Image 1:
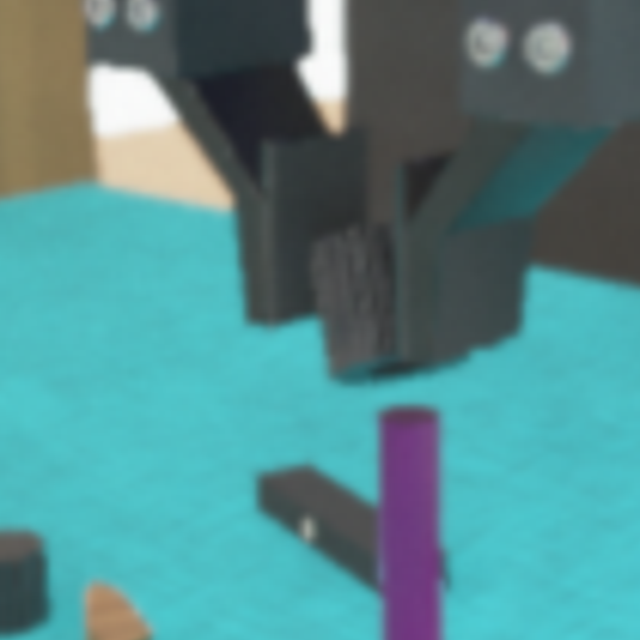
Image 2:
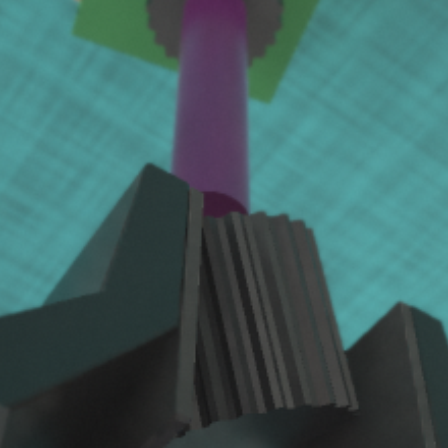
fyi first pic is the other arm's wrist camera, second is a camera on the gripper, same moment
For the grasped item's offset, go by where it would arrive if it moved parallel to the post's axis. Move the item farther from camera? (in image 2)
Yes
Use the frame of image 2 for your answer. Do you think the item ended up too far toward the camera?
Yes
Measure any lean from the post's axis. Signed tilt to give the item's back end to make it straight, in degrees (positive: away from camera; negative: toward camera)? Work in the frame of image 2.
-28°
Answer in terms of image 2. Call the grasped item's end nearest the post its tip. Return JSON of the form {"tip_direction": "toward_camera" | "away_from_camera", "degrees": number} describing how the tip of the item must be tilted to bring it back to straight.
{"tip_direction": "away_from_camera", "degrees": 28}
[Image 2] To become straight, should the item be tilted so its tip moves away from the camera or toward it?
It should be tilted so its tip moves away from the camera.
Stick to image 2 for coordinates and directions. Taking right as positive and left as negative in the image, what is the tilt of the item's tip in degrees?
-13°
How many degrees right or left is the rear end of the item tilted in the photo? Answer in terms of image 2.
13° right.
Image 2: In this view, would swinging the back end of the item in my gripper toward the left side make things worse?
No
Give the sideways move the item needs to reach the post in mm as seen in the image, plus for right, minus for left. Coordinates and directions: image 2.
-0.8 mm
